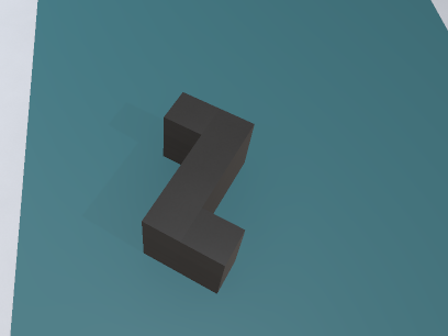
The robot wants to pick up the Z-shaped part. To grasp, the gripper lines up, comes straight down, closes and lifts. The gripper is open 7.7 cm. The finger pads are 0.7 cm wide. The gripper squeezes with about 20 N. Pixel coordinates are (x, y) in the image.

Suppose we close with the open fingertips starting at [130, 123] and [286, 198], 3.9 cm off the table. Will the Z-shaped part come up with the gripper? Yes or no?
No
